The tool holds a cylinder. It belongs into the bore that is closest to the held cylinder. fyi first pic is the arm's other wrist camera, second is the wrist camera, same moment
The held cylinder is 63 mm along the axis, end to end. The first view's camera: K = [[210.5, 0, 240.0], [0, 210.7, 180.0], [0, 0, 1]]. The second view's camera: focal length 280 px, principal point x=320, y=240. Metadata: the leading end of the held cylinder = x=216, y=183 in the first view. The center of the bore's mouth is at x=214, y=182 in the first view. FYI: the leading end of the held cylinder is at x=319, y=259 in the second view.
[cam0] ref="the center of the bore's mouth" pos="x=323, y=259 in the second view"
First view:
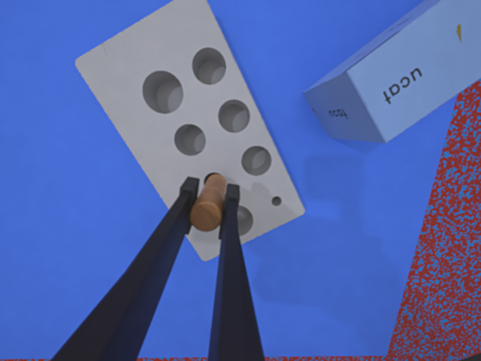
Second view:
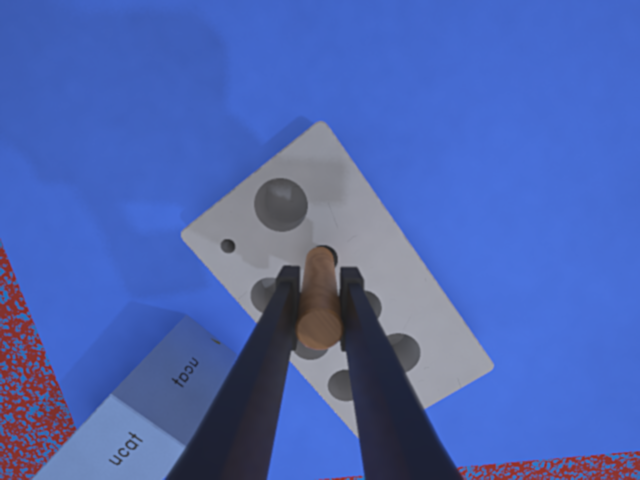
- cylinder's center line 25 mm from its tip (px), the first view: x=213, y=192

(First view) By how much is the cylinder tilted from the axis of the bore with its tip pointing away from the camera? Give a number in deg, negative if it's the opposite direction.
1
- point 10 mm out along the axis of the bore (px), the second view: x=323, y=265
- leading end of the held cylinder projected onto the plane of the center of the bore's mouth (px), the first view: x=216, y=183
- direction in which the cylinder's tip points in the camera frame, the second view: [0.00, -0.25, 0.97]
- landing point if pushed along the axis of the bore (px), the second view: x=319, y=259
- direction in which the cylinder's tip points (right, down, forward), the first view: [-0.03, -0.22, 0.97]
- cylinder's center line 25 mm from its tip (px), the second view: x=319, y=279
